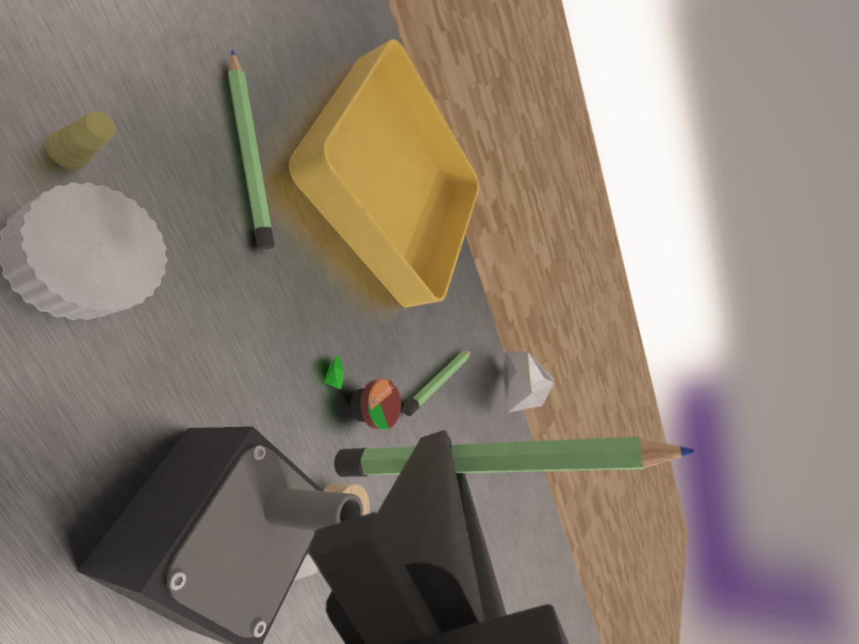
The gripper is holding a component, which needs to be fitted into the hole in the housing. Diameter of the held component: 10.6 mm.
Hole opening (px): [350, 514]
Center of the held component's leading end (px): [340, 462]
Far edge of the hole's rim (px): [360, 515]
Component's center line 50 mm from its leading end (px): [460, 458]
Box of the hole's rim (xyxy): [339, 499, 360, 530]
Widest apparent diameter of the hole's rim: 32 px
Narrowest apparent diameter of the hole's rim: 20 px
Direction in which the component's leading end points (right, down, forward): [-0.92, 0.13, 0.38]
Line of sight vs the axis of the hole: 47.1 degrees
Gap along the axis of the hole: 9.8 mm
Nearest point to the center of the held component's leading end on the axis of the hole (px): [368, 516]
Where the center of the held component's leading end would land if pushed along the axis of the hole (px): [322, 462]
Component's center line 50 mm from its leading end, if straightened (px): [447, 466]
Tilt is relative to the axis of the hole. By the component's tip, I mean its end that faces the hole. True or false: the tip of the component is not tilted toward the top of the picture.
True
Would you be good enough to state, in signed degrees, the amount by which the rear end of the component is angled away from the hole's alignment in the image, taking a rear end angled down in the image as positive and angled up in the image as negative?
-4.0°
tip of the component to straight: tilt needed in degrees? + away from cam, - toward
+10.6°
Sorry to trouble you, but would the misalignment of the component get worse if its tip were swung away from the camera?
No
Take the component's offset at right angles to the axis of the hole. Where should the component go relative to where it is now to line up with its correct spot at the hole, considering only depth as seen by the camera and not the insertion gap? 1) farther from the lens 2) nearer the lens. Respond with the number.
1
